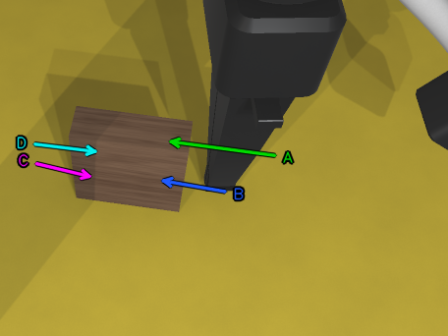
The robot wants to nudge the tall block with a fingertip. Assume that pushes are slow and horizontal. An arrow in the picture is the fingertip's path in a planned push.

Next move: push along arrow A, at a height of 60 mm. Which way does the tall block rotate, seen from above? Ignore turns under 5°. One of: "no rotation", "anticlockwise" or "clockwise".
no rotation
